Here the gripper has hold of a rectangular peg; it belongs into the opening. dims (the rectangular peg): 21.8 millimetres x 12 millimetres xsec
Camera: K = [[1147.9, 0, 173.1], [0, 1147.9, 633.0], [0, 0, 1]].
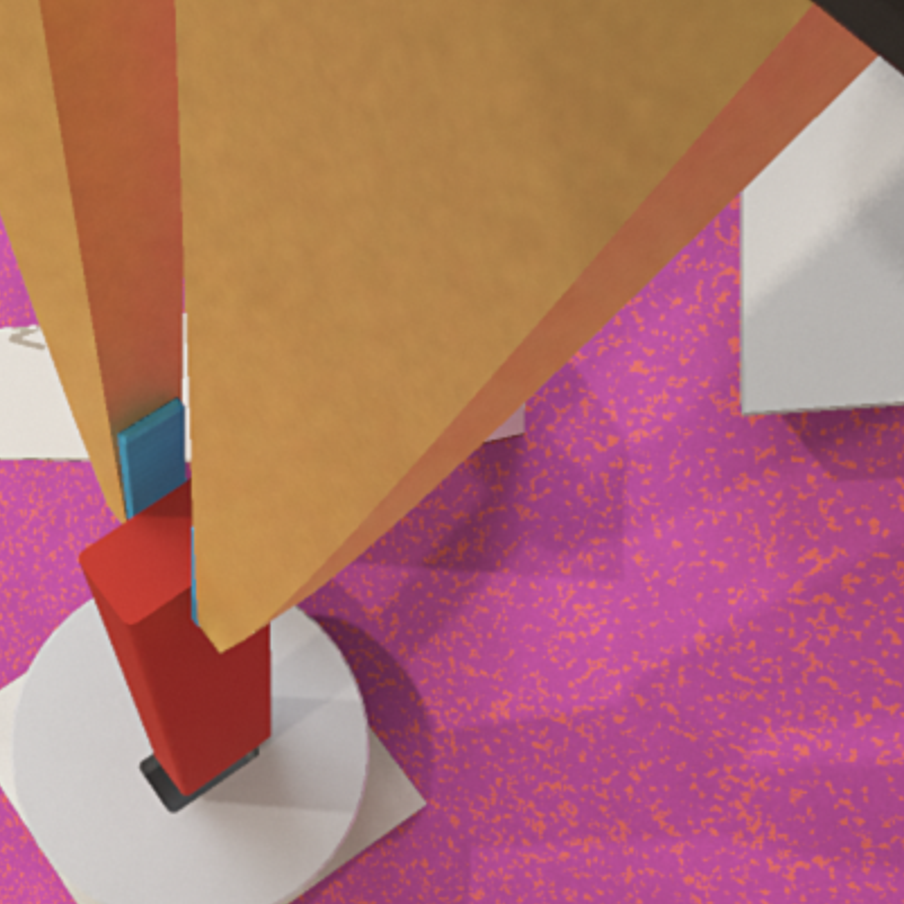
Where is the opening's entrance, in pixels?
(199, 758)

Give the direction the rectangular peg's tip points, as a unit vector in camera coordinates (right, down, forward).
[0.08, 0.35, 0.93]

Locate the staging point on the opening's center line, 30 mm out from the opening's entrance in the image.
(201, 734)

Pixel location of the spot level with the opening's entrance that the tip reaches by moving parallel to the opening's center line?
(212, 744)

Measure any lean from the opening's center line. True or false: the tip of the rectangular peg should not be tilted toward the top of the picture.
False

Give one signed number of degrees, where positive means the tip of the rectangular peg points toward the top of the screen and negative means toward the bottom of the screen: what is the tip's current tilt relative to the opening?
-6

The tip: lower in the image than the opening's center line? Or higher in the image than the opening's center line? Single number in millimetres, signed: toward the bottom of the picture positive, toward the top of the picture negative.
-2.9

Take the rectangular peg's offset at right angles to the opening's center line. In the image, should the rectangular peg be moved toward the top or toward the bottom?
Bottom

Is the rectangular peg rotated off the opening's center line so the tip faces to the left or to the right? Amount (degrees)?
4° right

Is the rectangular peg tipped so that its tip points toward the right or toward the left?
Its tip points toward the right.
